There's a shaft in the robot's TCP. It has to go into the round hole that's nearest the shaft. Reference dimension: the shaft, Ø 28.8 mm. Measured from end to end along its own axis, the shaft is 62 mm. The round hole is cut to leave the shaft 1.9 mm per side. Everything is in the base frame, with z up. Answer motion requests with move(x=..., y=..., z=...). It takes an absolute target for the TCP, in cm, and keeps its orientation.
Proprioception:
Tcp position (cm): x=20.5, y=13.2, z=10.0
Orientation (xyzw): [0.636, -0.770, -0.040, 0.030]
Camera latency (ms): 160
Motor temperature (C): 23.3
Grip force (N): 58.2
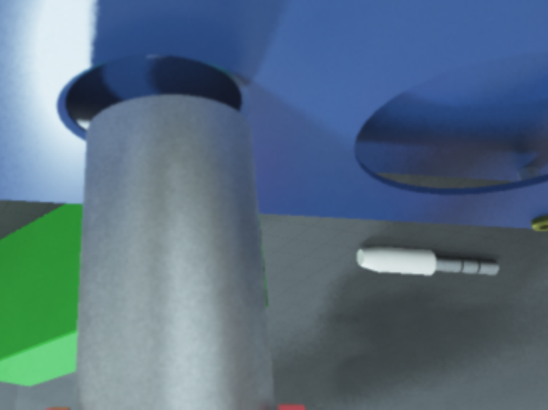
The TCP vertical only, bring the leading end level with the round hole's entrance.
move(x=20.5, y=13.2, z=9.2)
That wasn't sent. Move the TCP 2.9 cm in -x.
move(x=17.6, y=13.2, z=10.0)
